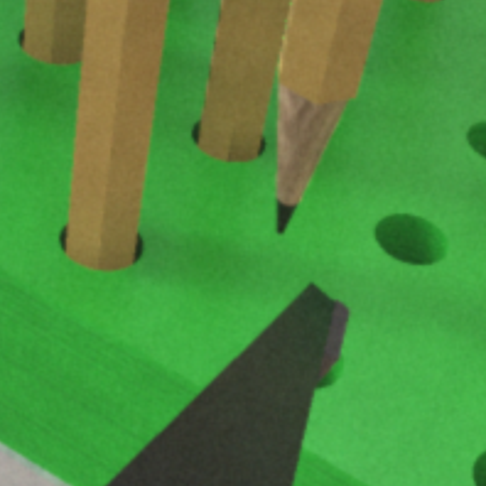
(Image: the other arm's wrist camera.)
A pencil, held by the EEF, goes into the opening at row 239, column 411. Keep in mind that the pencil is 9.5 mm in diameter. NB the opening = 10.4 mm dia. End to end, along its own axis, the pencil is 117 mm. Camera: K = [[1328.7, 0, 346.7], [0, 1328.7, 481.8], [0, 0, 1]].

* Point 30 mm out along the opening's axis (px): (477, 46)
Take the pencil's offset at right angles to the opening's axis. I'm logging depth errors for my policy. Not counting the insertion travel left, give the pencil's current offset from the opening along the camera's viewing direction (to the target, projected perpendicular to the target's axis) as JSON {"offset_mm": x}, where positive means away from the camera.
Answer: {"offset_mm": -19.9}
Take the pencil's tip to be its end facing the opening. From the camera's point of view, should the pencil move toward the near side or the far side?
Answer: Toward the far side.
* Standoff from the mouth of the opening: 10.9 mm
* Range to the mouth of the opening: 18.2 cm
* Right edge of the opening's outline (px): (448, 250)
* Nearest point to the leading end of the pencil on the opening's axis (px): (433, 175)
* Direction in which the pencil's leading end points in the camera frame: [-0.22, 0.59, 0.78]
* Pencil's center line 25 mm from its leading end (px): (322, 54)
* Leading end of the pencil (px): (279, 232)
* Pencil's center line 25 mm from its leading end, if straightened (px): (324, 48)
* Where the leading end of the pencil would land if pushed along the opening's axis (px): (263, 298)
